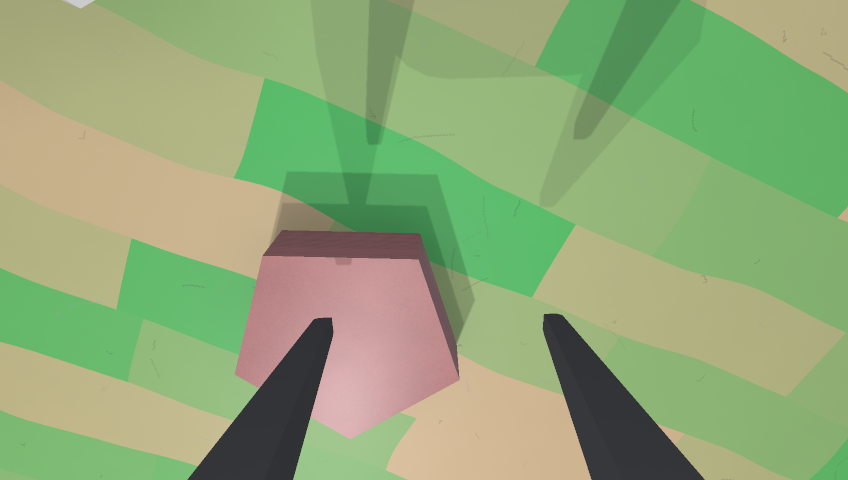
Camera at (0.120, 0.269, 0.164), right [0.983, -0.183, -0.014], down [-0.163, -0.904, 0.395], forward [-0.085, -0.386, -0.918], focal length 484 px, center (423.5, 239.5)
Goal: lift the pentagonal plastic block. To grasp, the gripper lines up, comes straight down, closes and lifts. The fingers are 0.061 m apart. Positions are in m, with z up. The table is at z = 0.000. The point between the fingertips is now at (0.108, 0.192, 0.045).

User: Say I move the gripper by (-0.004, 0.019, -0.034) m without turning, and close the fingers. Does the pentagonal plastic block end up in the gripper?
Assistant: No.
